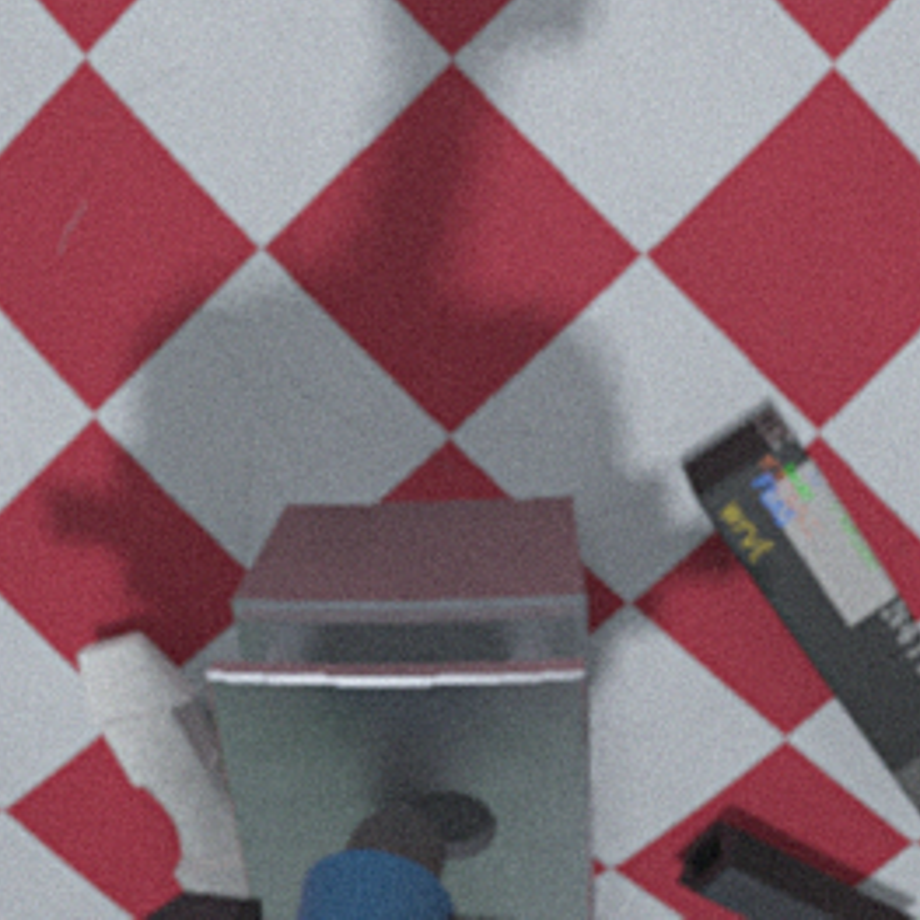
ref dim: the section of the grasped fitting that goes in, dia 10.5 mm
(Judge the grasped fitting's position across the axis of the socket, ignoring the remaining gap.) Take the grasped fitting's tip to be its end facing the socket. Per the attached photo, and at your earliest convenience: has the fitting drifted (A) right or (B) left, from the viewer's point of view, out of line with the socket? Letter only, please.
B
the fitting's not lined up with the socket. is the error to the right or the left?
to the left
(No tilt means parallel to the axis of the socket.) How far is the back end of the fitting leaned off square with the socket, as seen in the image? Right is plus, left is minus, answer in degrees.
-6.2°
